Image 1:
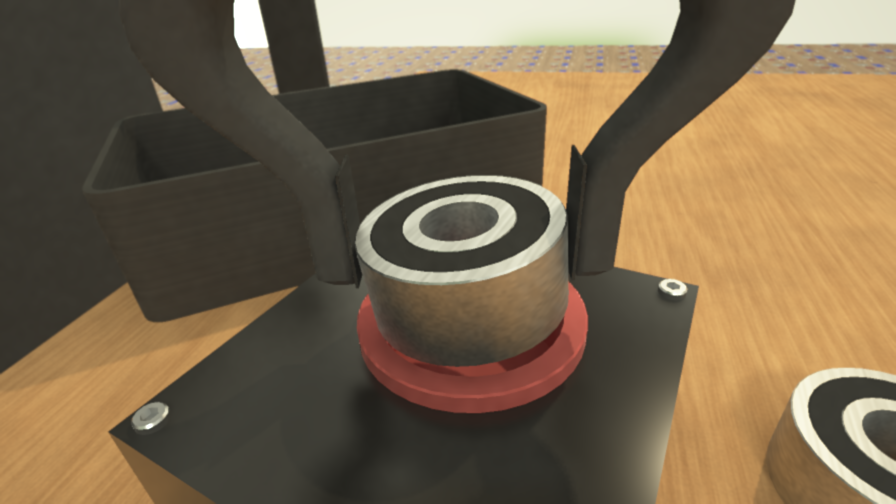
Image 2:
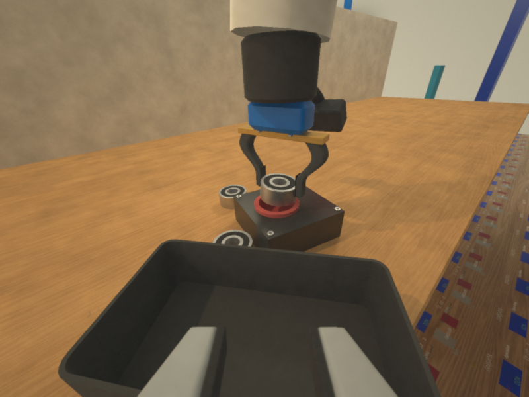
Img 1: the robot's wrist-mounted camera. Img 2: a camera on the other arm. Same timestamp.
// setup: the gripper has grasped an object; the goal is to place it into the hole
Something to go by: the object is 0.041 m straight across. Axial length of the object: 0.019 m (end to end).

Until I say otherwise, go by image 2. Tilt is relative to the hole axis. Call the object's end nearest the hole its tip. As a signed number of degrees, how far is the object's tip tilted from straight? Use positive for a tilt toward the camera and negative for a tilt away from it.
-2.6°
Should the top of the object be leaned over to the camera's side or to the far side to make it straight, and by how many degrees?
To the far side, 2.6 degrees.
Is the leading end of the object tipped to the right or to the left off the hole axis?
left
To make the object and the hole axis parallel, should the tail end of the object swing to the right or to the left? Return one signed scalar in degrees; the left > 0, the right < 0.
4.7
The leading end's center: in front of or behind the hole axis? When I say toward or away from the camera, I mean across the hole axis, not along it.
behind
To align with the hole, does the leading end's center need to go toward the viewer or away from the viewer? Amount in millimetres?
2.6 mm toward
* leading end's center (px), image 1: (470, 295)
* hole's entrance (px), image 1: (470, 307)
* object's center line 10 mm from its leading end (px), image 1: (464, 256)
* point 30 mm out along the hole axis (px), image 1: (466, 185)
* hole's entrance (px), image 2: (276, 201)
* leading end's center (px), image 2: (278, 196)
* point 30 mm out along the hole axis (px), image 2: (276, 177)
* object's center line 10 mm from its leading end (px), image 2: (278, 188)
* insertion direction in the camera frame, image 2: [0.03, 0.86, 0.50]
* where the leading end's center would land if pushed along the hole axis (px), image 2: (278, 200)
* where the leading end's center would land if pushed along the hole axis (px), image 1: (470, 316)
